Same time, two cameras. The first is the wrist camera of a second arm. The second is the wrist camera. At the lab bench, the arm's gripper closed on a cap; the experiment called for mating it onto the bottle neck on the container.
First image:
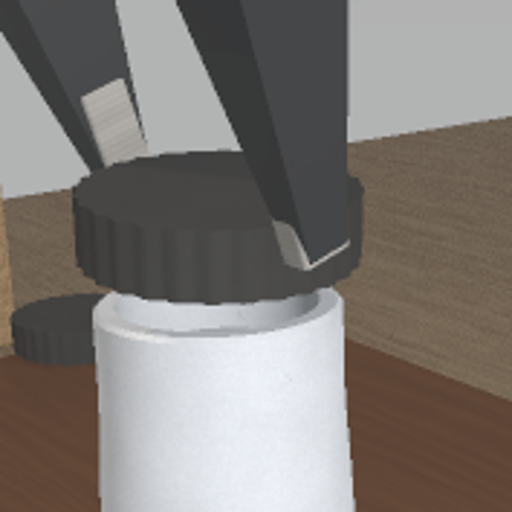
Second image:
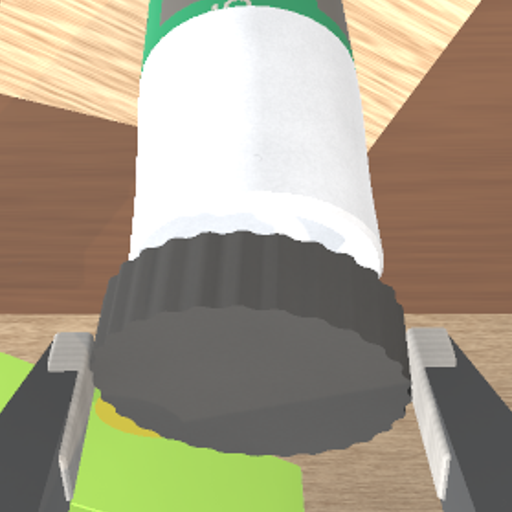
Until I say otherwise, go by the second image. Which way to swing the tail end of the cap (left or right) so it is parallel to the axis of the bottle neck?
right

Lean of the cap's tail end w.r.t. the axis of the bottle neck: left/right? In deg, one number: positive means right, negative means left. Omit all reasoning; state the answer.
-5
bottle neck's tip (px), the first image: (217, 301)
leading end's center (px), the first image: (219, 255)
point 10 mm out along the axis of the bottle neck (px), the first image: (215, 254)
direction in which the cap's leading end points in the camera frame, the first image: [0.00, 0.89, 0.45]
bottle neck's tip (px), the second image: (255, 275)
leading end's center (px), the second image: (251, 319)
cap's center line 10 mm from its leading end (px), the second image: (248, 368)
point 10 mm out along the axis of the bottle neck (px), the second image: (257, 319)
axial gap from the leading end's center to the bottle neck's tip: 9.9 mm
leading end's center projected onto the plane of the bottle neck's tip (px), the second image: (249, 275)
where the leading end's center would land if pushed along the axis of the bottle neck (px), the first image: (221, 302)

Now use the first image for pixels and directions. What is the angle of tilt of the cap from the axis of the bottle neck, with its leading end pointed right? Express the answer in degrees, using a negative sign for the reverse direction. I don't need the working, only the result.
-2
